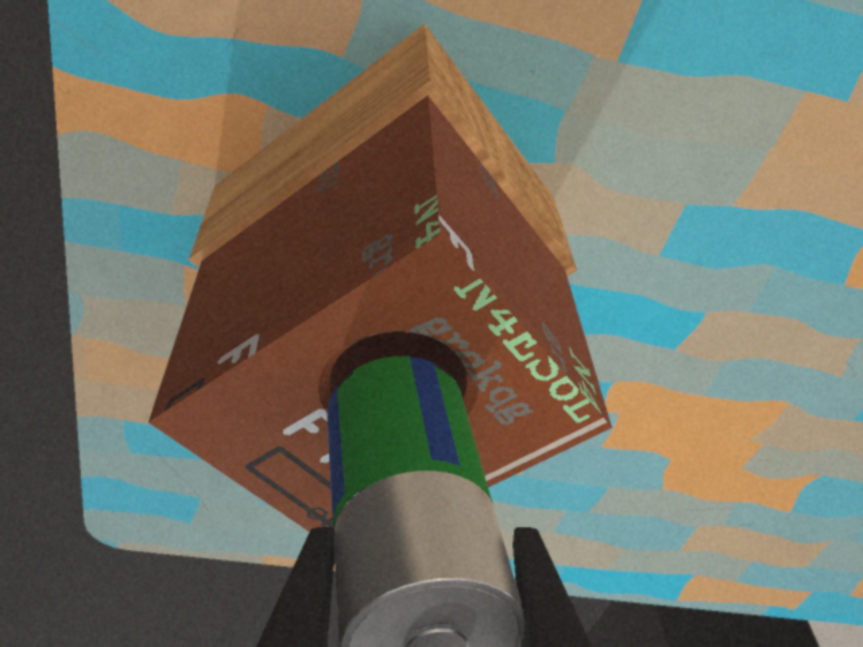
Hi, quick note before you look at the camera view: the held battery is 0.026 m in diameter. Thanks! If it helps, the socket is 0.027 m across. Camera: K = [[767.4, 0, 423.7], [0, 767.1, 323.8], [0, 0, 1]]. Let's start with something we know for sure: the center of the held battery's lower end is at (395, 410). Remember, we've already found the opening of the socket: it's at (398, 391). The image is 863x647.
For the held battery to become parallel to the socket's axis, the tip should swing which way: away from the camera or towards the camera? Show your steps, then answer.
If it were straight, the held battery would be seen about 46° from end-on
It's seen about 40° from end-on
Its rear end leans 46 - 40 = 6° towards the camera, so its tip points away from the camera
=> Towards
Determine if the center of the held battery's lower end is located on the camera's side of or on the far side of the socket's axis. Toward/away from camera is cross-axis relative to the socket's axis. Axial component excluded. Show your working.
Tip at (395, 410), socket at (398, 391)
Gap along the axis ≈ 3.7 mm
Pushed straight in, it lands at (395, 396)
Its miss has a component of 5.3 px away from the camera
Scale that way ≈ 3.66 px/mm
Offset = 5.3 / 3.66 = 1.4 mm
=> Far side
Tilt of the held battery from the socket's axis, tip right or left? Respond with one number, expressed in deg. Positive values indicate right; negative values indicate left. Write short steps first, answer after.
Tip at (395, 410)
30 mm back along its center line: (415, 531)
If it were straight, that would be at (396, 545)
The difference has a component of 19.7 px right
At about 6.26 px/mm, that's 19.7 / 6.26 = 3.1 mm
Its rear end leans asin(3.1 / 30) = 6° that way, so its tip points left
=> -6
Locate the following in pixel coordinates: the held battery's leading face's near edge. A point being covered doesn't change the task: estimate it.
(394, 355)
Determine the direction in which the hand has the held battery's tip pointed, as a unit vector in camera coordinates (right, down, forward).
[-0.14, -0.55, 0.83]
